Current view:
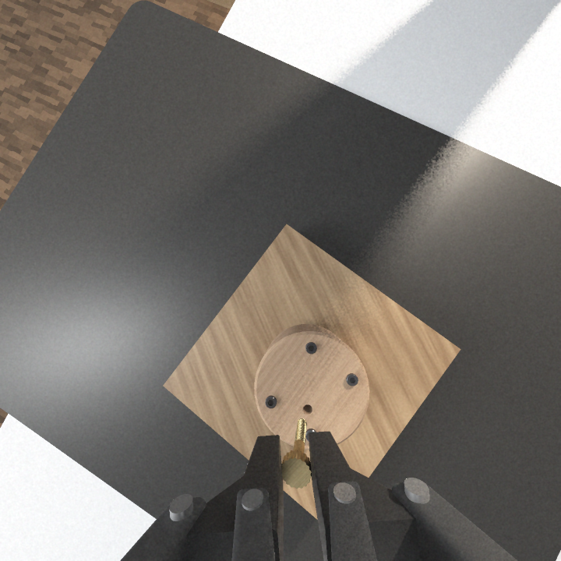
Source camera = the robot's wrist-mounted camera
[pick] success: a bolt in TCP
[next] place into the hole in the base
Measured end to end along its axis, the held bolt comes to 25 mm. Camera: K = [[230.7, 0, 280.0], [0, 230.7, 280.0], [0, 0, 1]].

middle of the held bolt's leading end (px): (302, 422)
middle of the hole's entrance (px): (307, 409)
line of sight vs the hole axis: 24°
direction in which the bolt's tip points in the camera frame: [0.17, -0.01, 0.99]
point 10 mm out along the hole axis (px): (309, 420)
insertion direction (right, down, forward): [0.06, 0.09, 0.99]
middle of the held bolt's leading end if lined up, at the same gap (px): (309, 424)
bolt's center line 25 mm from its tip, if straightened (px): (304, 465)
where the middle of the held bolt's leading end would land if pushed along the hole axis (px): (301, 408)
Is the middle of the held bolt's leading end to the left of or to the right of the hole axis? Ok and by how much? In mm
left, 3.0 mm
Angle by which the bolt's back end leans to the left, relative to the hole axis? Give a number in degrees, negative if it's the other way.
7
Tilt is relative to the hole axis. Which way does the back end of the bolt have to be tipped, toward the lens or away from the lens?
Toward the lens
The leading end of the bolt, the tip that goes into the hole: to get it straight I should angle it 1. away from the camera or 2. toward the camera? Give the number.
1
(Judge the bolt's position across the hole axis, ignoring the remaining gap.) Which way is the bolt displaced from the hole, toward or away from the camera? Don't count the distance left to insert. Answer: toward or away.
toward
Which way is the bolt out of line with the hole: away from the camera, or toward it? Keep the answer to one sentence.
It is out of line toward the camera.
